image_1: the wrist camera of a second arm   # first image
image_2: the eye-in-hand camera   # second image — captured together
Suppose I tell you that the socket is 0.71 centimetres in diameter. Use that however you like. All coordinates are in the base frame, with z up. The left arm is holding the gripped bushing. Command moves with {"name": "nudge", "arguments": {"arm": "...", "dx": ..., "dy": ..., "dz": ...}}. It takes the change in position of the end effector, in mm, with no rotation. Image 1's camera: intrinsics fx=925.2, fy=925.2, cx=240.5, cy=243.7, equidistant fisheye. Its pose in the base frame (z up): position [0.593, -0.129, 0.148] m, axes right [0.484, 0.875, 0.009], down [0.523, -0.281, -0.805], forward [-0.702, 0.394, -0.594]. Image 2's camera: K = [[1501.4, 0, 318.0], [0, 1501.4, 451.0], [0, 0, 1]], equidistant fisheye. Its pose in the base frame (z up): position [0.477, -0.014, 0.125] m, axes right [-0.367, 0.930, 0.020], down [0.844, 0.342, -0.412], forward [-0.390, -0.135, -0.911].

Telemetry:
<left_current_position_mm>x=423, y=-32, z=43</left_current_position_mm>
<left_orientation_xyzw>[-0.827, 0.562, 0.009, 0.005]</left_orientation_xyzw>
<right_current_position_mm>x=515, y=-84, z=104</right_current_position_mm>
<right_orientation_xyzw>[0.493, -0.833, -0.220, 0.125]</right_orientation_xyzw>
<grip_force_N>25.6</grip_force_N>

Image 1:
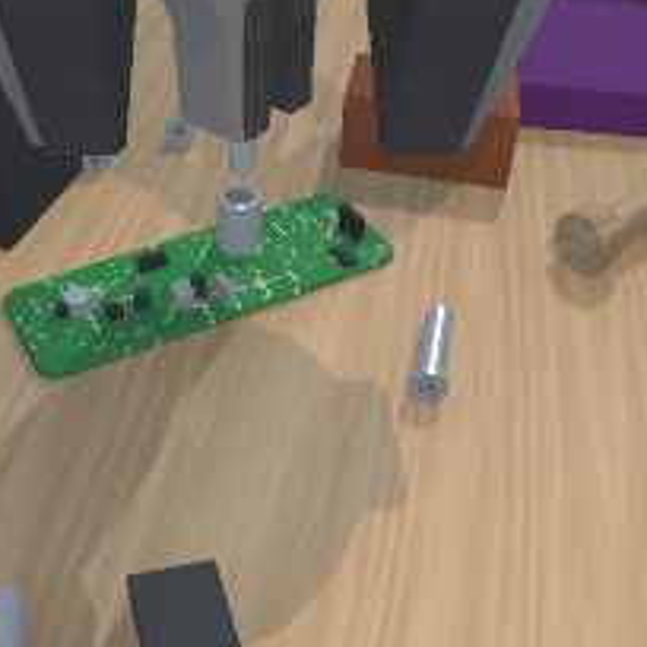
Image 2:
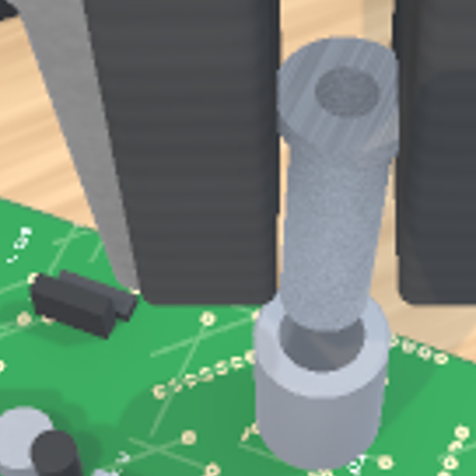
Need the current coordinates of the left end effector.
x=423, y=-32, z=43
